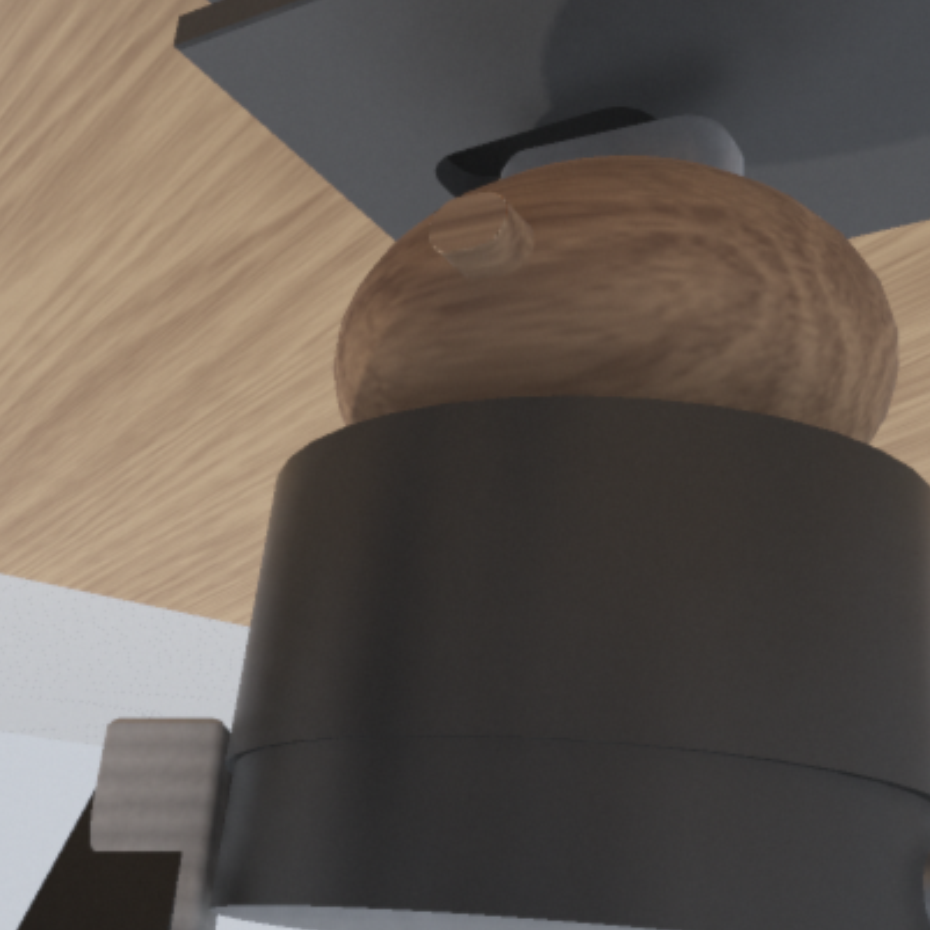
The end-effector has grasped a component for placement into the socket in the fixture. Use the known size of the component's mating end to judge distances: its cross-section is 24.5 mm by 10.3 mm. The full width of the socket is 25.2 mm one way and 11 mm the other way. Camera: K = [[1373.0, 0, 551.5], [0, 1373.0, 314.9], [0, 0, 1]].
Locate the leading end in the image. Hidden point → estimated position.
(620, 159)
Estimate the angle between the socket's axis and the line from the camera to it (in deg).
54.7 degrees
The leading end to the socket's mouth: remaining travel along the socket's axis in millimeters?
3.4 mm
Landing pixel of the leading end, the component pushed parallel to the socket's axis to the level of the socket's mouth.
(619, 132)
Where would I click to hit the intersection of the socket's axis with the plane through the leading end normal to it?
(550, 187)
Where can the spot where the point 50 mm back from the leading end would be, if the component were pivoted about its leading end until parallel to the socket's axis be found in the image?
(625, 661)
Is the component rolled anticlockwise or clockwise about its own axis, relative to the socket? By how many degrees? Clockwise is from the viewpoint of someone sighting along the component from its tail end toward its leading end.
Clockwise, 0.3 degrees
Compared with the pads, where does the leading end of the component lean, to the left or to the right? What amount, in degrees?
Right, 4.5 degrees
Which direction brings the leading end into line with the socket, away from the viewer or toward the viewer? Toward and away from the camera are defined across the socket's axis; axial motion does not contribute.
Away
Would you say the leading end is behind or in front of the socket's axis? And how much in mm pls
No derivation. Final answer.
In front, 4.8 mm
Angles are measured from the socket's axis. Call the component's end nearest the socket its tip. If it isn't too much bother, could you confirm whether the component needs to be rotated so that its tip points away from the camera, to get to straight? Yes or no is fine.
Yes
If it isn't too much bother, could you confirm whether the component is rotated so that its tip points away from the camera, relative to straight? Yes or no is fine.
No
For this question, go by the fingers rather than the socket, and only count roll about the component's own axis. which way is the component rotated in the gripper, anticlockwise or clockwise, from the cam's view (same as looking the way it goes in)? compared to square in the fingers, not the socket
anticlockwise
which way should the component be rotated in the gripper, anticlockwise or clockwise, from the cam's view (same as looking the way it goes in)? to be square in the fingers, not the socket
clockwise
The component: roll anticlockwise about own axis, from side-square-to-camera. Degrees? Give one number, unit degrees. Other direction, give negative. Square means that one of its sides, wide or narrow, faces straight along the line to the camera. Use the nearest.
26.5
